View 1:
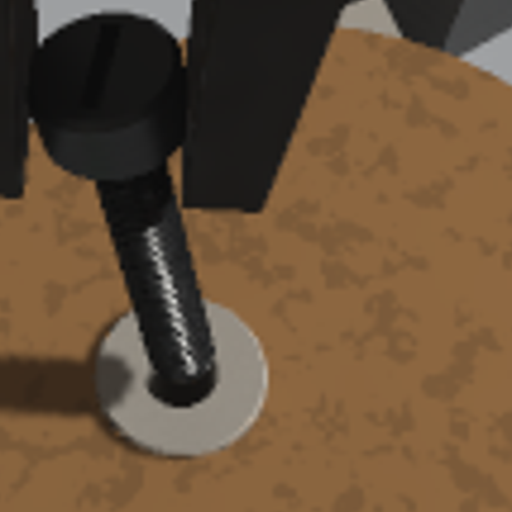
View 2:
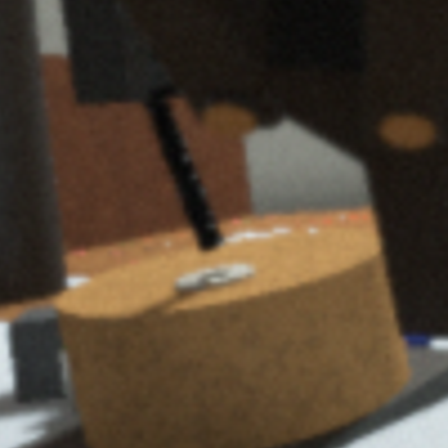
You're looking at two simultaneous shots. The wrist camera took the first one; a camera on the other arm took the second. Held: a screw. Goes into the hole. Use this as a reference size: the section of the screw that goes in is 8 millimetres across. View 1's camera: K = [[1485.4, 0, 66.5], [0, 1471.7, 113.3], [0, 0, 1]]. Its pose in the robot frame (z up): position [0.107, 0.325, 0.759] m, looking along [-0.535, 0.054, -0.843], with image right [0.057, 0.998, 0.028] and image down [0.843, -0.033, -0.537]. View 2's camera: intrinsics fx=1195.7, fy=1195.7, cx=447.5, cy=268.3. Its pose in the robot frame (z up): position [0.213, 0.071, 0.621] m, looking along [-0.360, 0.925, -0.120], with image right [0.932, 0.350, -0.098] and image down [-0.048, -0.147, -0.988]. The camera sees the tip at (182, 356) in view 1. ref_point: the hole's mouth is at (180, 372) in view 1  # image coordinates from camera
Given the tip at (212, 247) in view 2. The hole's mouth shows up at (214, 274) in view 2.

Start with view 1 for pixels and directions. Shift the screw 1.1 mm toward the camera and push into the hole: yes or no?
No. That move goes the wrong way. Swing the screw's back end 7.0° right and 6.9° toward the camera, pivoting on its tip. Shift the screw 1.1 mm away from the camera. Then guide it straight in.
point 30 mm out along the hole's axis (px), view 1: (175, 260)
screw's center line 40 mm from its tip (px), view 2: (157, 106)
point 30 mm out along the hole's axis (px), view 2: (192, 166)
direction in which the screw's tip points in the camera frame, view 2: [0.31, 0.91, 0.27]
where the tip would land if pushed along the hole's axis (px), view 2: (218, 274)
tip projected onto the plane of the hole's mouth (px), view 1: (183, 380)
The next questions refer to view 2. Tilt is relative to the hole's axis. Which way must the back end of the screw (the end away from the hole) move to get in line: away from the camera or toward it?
Away from the camera
